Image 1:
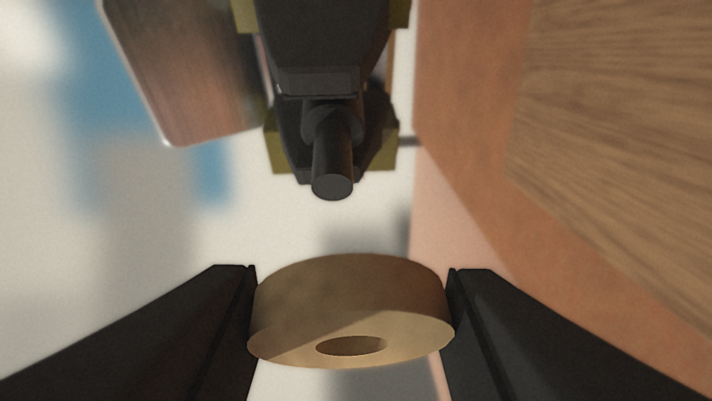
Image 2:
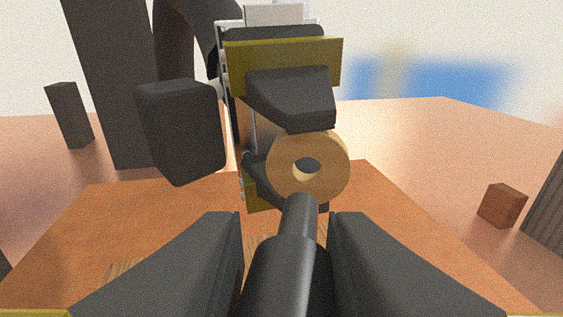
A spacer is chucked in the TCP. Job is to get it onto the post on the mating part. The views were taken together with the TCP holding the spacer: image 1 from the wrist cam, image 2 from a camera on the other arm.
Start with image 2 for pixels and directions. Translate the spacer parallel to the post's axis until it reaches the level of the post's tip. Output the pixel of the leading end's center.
(300, 215)
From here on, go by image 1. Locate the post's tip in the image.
(332, 188)
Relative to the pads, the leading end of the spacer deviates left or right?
Left
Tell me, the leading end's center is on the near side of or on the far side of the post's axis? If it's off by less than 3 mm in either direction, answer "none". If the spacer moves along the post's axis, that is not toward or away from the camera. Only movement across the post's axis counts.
none
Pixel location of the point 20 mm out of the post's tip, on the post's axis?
(331, 288)
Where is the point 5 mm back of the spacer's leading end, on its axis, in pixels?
(351, 332)
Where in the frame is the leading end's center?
(350, 297)
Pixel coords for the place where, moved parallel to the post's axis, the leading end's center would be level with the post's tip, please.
(347, 187)
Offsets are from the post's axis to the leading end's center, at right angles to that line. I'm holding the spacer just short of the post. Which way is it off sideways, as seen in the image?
Right.
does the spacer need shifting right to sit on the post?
no
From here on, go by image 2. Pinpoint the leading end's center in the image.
(307, 171)
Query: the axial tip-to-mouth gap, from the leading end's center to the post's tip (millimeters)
21.5
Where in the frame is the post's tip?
(301, 206)
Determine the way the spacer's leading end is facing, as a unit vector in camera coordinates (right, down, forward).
[-0.15, 0.44, -0.88]
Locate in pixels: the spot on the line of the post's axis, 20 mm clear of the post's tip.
(307, 165)
